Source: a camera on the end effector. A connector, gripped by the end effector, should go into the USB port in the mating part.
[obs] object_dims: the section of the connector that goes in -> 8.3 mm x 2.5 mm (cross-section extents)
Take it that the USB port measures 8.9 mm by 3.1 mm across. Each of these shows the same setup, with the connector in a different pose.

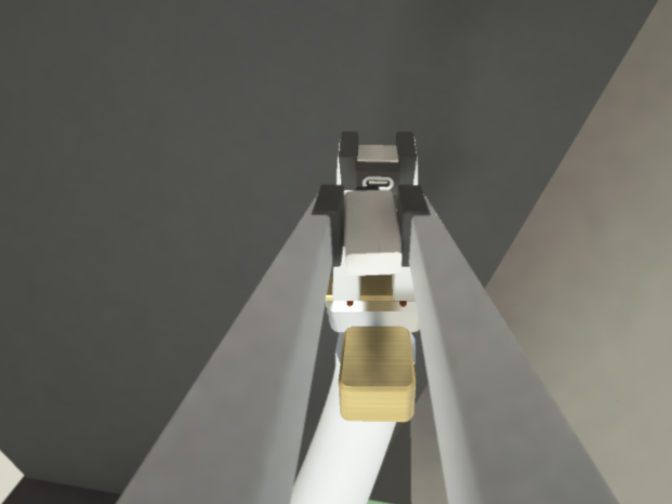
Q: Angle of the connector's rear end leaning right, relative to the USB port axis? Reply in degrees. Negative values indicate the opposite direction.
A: 3

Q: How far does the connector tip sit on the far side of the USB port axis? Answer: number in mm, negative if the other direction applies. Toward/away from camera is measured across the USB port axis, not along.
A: -1.3

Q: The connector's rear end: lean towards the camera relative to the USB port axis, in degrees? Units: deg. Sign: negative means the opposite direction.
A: -2
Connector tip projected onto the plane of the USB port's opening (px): (367, 180)
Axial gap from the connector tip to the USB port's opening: 6.0 mm

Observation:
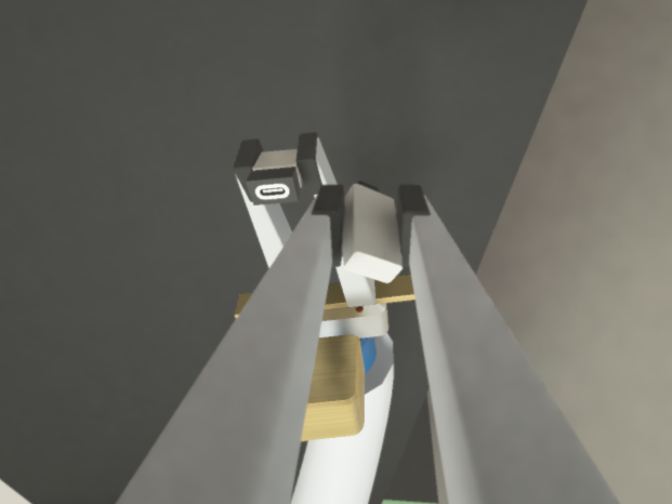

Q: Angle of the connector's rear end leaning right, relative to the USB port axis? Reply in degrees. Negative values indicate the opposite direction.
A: 1

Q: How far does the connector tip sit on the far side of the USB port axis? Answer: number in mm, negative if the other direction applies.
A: -7.8

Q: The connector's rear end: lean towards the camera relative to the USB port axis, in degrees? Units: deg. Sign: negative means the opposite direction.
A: -6
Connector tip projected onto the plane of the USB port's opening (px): (368, 186)
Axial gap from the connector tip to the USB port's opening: 0.4 mm

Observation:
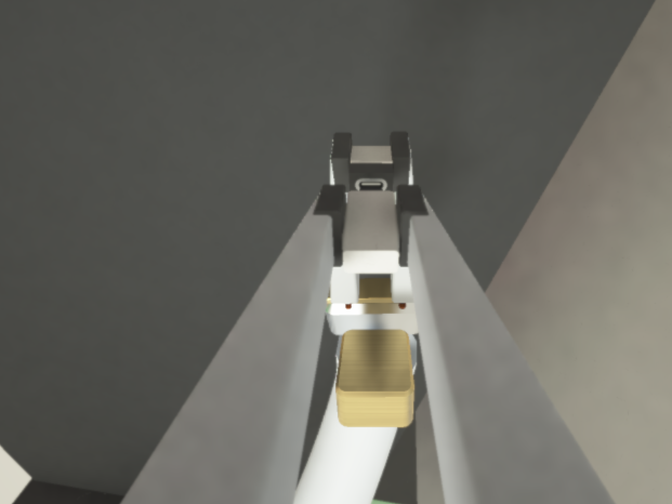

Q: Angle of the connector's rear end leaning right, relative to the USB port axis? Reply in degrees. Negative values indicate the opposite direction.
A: 0

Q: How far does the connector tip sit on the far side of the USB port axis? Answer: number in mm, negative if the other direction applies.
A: 0.0

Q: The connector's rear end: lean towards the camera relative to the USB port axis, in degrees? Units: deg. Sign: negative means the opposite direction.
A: 0
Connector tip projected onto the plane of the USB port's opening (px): (371, 185)
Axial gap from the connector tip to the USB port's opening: 3.3 mm

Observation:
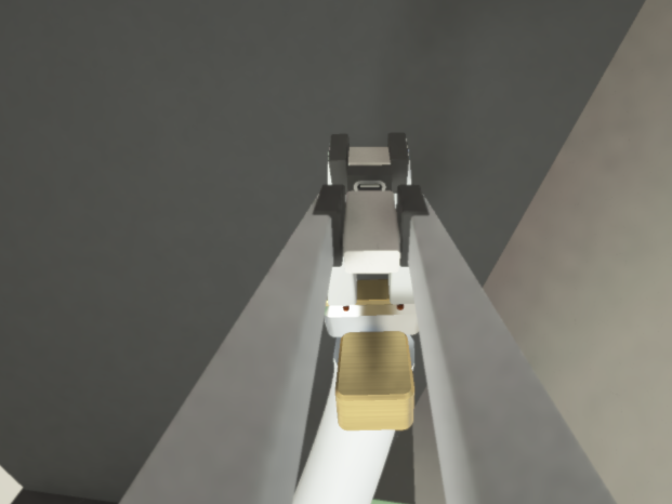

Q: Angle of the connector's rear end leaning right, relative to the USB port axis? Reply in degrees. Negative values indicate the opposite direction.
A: 0

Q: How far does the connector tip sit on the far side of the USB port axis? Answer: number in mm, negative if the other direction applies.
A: 0.0

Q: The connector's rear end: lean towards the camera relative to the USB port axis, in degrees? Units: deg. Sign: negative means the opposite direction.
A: 0
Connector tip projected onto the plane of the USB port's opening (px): (369, 187)
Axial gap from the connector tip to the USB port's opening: 1.8 mm

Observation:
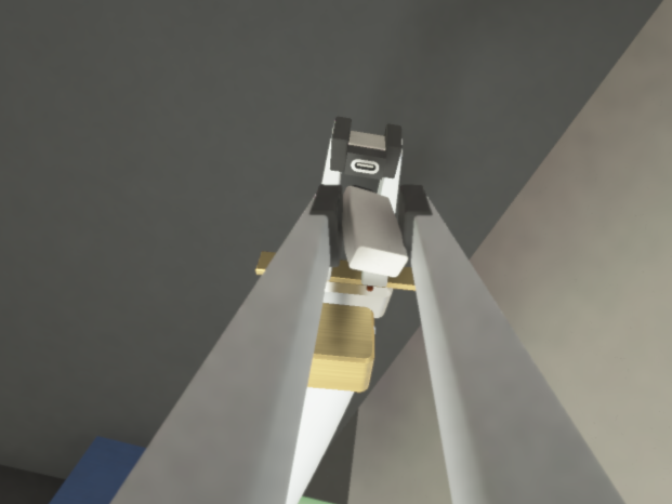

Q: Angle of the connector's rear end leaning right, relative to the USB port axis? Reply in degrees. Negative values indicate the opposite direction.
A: 8

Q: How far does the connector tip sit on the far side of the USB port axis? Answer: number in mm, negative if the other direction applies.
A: -1.3

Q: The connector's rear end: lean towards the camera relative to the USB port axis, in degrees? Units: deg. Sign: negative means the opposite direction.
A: 0
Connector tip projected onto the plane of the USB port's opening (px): (363, 163)
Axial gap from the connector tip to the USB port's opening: 20.4 mm

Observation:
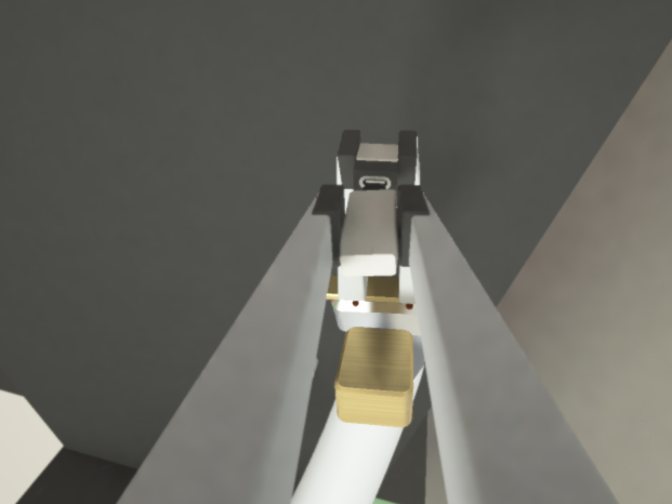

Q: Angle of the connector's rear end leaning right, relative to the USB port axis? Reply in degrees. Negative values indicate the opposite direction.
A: 2

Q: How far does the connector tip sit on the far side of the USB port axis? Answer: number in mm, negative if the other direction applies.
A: -0.1

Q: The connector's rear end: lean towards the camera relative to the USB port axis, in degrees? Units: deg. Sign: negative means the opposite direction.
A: -3
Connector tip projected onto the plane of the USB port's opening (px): (375, 182)
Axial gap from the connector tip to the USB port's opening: 3.9 mm

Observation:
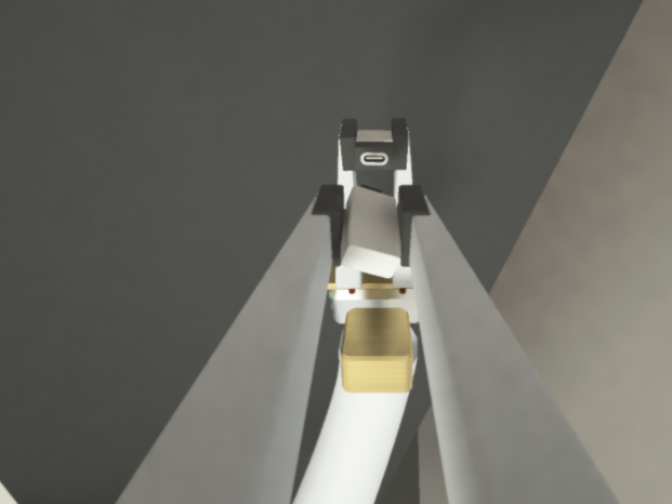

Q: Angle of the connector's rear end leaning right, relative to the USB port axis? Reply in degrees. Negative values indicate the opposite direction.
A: 0

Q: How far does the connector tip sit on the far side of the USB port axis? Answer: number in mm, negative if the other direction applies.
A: 1.7

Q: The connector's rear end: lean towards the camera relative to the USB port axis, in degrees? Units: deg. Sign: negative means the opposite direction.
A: -4
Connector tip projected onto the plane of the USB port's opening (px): (371, 162)
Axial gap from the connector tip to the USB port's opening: 25.0 mm

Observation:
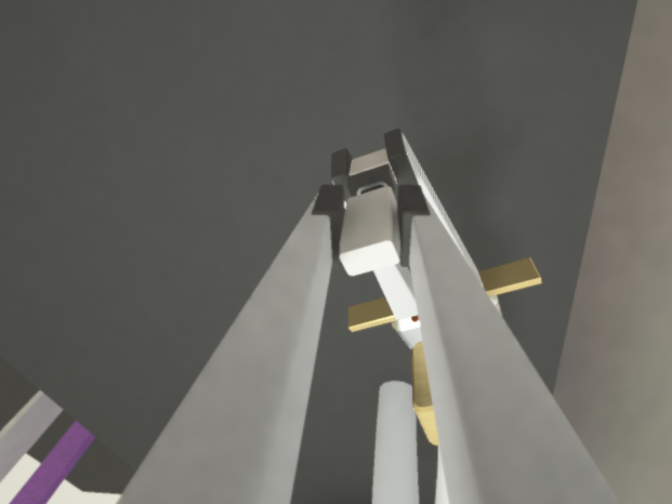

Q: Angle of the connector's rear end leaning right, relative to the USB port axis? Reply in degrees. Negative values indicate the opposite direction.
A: 0

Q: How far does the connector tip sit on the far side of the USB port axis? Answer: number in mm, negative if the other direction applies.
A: 0.0

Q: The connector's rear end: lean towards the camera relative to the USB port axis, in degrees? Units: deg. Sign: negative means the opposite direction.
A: 0
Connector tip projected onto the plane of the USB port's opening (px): (372, 191)
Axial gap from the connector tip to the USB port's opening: 0.5 mm
